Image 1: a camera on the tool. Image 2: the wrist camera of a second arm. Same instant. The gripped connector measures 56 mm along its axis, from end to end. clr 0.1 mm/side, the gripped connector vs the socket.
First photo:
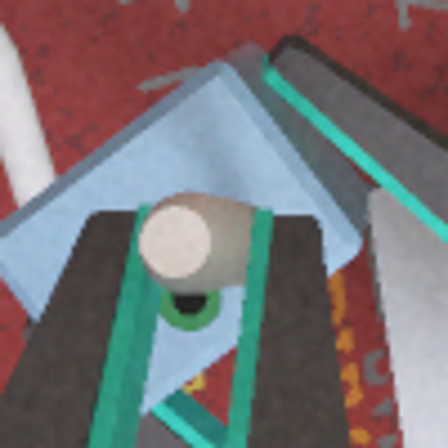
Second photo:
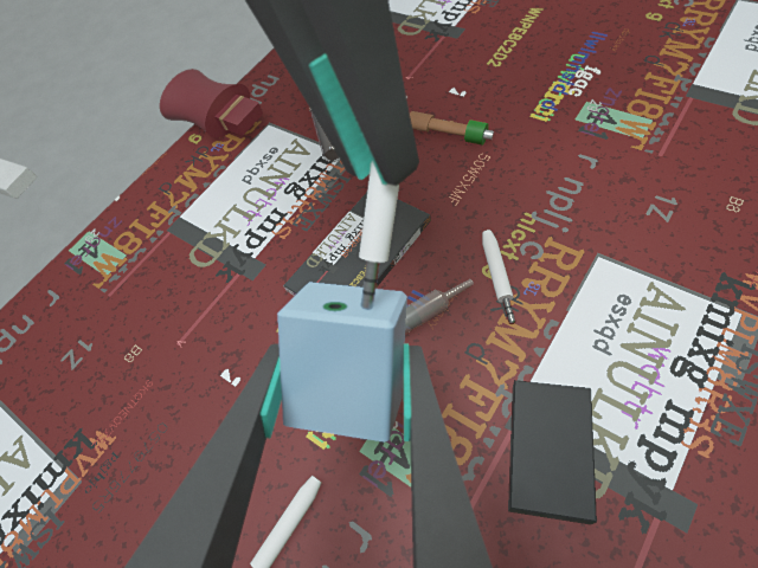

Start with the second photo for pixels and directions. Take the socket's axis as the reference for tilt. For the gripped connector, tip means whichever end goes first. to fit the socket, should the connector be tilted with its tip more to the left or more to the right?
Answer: right

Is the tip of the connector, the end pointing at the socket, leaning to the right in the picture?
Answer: No

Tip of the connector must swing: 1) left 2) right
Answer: 2

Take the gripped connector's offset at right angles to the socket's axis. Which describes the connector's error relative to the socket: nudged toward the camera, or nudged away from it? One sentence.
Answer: It's nudged toward the camera.

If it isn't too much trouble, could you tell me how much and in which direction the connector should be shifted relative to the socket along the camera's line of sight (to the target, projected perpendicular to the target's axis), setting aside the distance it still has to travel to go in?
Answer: 2.0 mm away from the camera

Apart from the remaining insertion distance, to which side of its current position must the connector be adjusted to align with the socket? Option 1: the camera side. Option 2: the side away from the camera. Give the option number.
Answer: 2

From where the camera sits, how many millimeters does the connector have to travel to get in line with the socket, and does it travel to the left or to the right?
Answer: 8.6 mm, to the left

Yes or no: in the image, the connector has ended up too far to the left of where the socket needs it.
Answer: No

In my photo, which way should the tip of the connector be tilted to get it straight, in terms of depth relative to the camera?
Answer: Away from the camera

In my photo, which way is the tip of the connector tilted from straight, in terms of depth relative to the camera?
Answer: Toward the camera
